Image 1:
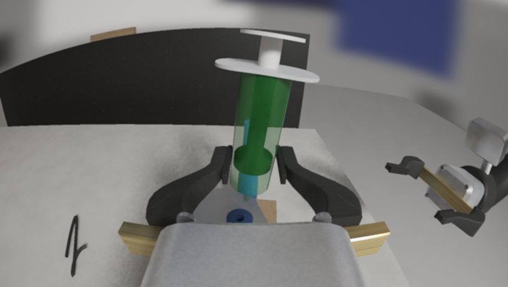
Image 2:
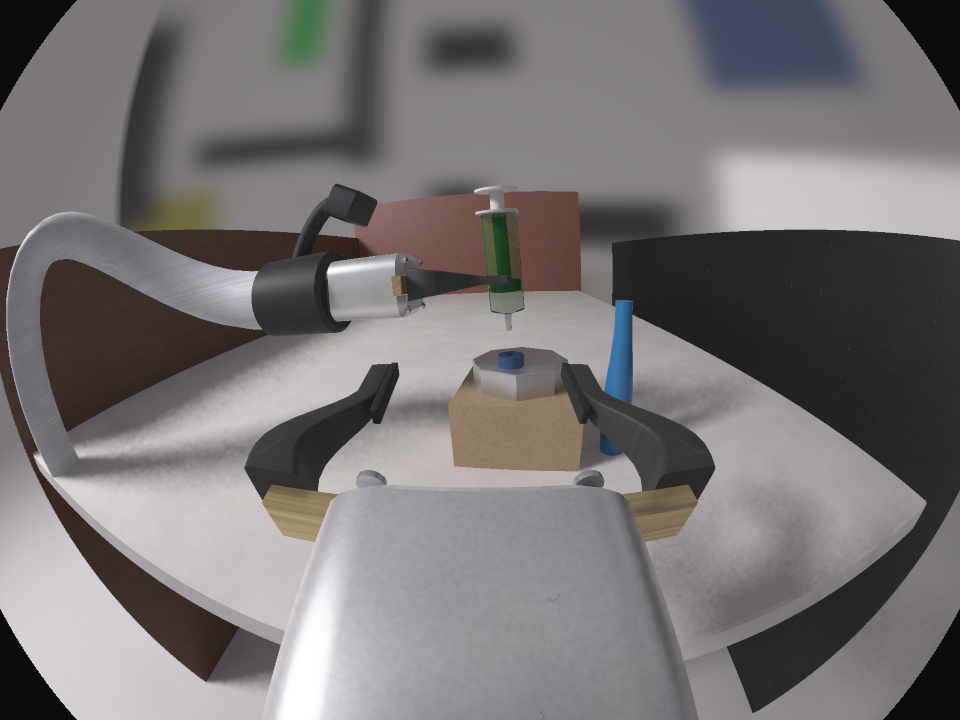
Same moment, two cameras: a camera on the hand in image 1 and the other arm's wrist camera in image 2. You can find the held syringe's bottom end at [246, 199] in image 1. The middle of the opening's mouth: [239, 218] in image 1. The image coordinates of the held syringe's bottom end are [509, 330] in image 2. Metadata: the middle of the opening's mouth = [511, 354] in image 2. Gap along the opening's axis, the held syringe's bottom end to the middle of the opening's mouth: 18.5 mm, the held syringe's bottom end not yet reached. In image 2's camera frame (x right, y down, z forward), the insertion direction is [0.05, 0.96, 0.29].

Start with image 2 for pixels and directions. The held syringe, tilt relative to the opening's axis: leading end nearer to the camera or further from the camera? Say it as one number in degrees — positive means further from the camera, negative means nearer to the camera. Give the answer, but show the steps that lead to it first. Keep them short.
If it were straight, the held syringe would be seen about 78° from end-on
It's seen about 74° from end-on
Its top leans 78 - 74 = 4° nearer to the camera, so its leading end points further from the camera
Answer: 4

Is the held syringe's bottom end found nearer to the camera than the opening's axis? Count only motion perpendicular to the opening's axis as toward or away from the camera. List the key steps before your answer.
Image 2: leading end at [509, 330], opening at [511, 354]
Image 1: leading end at [246, 199], opening at [239, 218]
Let g be the gap along the axis, d the offset away from image 2's camera, and s the offset to the right in image 2
s ≈ -0.8 mm
In image 2 it looks 16.7 mm out along the axis: 0.96 g + 0.28 d = 16.7
In image 1 it looks 4.0 mm across the axis (right is positive): -1.0 d + 0.01 s = 4.0
Solving: g = 18.6 mm, d = -4.0 mm
Answer: yes
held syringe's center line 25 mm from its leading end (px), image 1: [251, 167]
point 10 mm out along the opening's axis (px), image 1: [239, 207]
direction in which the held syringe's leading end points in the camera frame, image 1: [-0.13, 0.85, 0.50]
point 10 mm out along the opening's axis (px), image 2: [510, 340]
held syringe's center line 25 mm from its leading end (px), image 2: [506, 294]
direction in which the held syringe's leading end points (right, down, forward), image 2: [0.10, 0.93, 0.36]
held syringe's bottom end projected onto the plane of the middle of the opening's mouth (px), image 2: [509, 356]
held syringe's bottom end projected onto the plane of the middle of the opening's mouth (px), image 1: [245, 218]
